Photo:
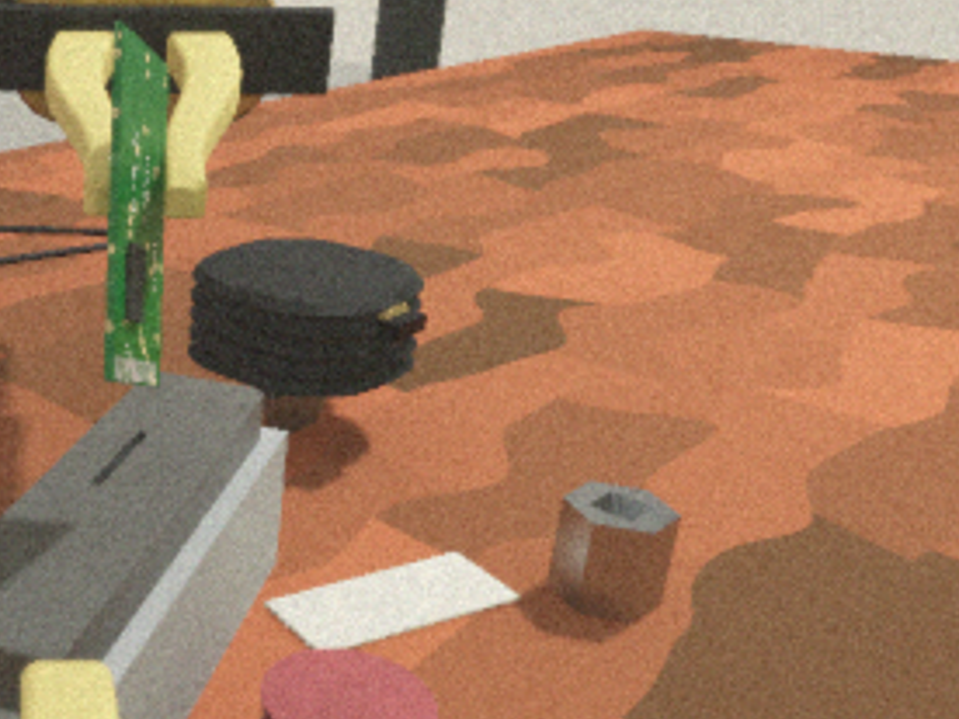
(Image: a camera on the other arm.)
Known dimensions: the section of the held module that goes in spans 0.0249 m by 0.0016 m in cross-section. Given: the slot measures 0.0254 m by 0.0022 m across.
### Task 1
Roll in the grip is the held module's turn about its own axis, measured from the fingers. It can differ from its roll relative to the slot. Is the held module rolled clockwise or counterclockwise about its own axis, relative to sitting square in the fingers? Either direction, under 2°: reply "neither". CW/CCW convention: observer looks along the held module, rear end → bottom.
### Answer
Clockwise

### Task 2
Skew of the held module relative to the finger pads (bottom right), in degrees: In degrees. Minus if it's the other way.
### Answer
0

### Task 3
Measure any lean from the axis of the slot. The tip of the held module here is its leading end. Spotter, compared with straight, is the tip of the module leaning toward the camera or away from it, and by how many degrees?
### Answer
Toward the camera, 25°

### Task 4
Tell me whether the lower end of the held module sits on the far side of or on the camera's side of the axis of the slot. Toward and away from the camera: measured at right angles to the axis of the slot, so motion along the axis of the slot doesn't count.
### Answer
Camera's side
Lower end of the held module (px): x=133, y=384
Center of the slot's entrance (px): x=120, y=456
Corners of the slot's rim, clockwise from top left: x=138, y=430, x=148, y=432, x=100, y=485, x=89, y=482
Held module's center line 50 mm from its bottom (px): x=141, y=84
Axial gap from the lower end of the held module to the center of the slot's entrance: 27.4 mm
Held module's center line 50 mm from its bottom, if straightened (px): x=144, y=76
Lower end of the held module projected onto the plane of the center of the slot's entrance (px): x=128, y=529
